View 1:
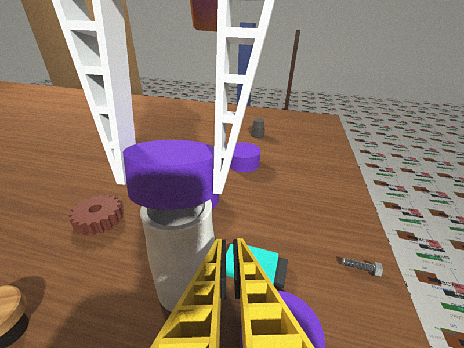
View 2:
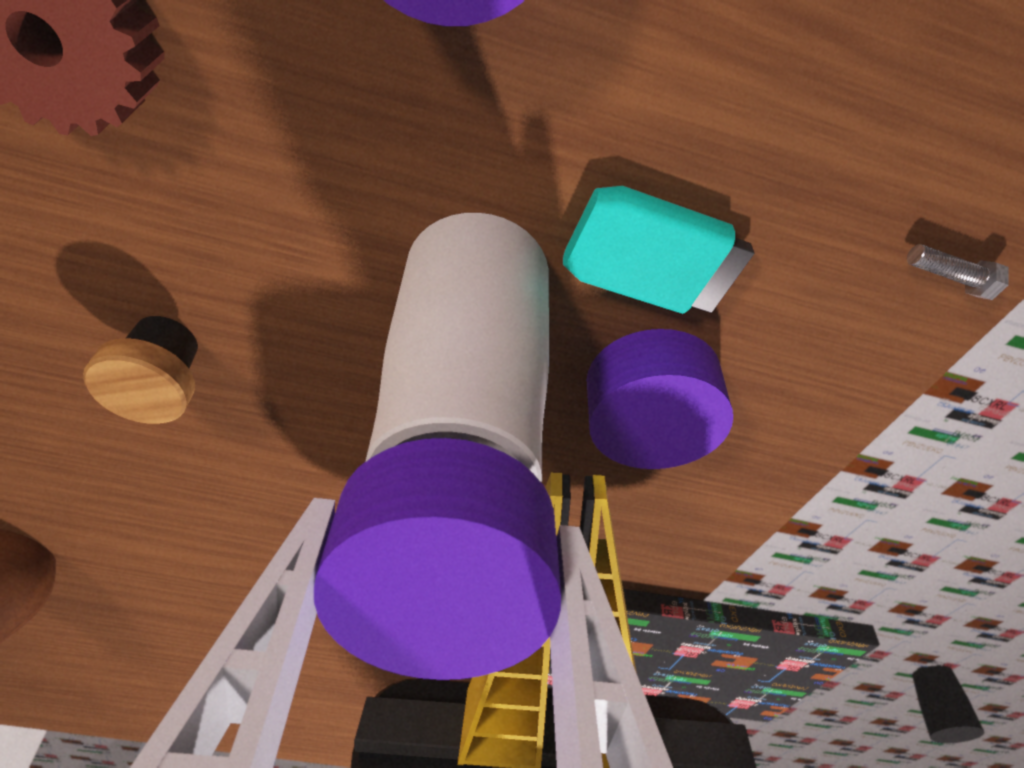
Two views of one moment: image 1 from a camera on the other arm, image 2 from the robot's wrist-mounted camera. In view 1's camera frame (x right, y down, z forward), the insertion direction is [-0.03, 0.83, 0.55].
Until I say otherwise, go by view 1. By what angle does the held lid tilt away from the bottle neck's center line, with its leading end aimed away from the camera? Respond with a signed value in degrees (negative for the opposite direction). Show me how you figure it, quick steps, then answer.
If it were straight, the held lid would be seen about 54° from end-on
It's seen about 65° from end-on
Its rear end leans 65 - 54 = 11° away from the camera, so its leading end points toward the camera
Answer: -11

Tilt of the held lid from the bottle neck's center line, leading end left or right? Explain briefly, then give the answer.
Leading end at (174, 189)
20 mm back along its center line: (172, 151)
If it were straight, that would be at (169, 154)
The difference has a component of 3.7 px right
At about 2.18 px/mm, that's 3.7 / 2.18 = 1.7 mm
Its rear end leans asin(1.7 / 20) = 5° that way, so its leading end points left
Answer: left
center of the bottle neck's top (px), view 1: (176, 205)
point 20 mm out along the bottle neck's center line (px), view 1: (172, 173)
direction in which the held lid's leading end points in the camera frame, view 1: [-0.06, 0.93, 0.37]
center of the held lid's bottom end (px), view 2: (447, 522)
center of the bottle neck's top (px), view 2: (453, 478)
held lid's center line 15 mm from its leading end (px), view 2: (440, 581)
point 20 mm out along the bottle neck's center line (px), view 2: (443, 562)
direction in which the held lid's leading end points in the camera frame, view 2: [0.00, -0.55, 0.83]
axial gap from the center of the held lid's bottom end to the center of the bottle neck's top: 10.9 mm
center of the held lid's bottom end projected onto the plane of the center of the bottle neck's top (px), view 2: (452, 478)
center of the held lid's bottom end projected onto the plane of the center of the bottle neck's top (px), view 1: (176, 205)

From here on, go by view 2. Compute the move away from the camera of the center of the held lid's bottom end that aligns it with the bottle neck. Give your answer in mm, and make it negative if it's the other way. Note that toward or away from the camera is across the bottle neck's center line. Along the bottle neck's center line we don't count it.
0.0
